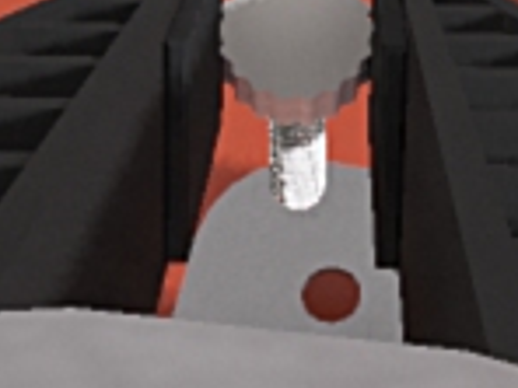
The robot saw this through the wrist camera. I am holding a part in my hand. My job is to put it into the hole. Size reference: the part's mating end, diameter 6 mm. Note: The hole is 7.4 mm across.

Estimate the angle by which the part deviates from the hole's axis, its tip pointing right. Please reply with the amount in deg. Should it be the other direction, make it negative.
-3
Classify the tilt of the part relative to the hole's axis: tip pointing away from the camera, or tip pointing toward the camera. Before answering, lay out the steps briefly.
If it were straight, the part would be seen about 28° from end-on
It's seen about 22° from end-on
Its top leans 28 - 22 = 6° toward the camera, so its tip points away from the camera
=> Away
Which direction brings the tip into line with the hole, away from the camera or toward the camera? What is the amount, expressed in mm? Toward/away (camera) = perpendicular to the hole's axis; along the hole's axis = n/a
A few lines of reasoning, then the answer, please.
Tip at (298, 185), hole at (331, 294)
Gap along the axis ≈ 25.0 mm
Pushed straight in, it lands at (311, 278)
Its miss has a component of 18.7 px away from the camera
Scale that way ≈ 7.45 px/mm
Offset = 18.7 / 7.45 = 2.5 mm
=> Toward, 2.5 mm
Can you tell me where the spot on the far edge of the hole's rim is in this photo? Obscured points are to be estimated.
(327, 267)
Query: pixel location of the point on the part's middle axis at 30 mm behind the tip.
(296, 64)
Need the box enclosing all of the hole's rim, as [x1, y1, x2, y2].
[301, 267, 361, 322]
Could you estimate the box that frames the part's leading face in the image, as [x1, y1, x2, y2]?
[272, 161, 324, 209]
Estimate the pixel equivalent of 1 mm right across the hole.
8.1
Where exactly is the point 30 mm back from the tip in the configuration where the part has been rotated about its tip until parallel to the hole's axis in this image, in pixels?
(276, 40)
